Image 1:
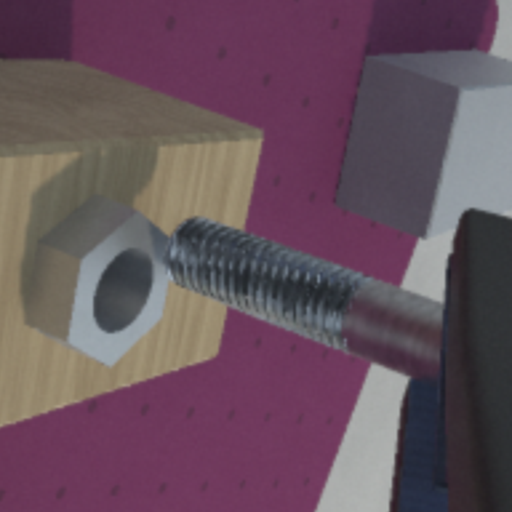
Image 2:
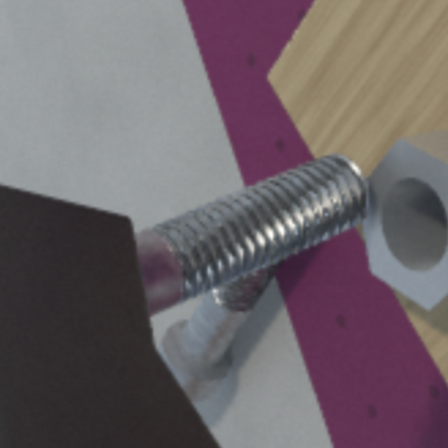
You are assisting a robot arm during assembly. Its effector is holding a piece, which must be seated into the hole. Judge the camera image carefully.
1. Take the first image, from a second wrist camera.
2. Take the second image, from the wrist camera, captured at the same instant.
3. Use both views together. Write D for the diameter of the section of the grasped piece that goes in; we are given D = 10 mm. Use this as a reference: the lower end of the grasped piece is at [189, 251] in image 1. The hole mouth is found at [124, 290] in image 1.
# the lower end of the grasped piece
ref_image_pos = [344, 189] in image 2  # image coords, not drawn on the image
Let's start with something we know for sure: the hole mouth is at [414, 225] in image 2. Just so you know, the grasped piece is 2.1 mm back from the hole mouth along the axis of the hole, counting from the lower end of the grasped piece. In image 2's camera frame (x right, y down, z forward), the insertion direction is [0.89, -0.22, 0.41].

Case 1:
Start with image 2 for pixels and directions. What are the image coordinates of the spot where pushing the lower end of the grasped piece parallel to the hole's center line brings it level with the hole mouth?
[357, 186]
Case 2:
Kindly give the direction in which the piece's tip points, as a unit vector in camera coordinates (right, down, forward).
[0.84, -0.37, 0.40]
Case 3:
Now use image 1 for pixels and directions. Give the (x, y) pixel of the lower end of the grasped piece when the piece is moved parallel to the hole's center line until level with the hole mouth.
[176, 245]
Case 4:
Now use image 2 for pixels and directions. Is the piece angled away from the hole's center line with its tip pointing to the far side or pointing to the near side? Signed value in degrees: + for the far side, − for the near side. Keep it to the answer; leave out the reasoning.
0
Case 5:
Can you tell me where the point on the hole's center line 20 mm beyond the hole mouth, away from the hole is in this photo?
[281, 255]
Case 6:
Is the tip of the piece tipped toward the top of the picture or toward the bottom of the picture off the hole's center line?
up
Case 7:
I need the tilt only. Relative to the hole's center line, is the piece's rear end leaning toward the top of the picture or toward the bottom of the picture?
down
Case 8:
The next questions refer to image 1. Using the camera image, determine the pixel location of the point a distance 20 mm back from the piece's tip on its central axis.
[307, 295]
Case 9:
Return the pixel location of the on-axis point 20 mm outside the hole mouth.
[254, 345]
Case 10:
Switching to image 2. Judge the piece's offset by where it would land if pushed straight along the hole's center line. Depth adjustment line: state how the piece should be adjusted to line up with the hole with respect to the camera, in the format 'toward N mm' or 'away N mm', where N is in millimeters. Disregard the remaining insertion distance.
toward 9 mm
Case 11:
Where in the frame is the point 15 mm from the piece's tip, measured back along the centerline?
[253, 228]
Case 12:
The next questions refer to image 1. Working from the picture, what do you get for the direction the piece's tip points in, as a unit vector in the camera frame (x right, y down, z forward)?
[-0.84, -0.32, 0.44]
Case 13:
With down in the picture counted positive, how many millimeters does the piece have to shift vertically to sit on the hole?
8 mm
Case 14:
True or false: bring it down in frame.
True
